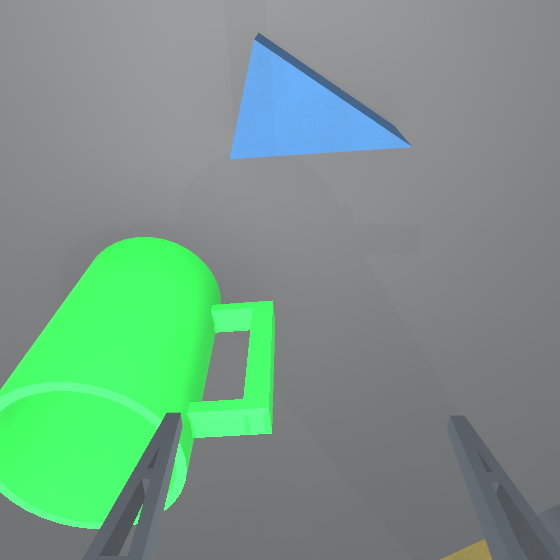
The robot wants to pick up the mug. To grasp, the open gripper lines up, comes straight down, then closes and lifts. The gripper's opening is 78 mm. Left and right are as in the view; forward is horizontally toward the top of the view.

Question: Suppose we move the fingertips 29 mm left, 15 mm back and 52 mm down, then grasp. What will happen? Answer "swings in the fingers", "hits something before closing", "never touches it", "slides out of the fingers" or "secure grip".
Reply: secure grip
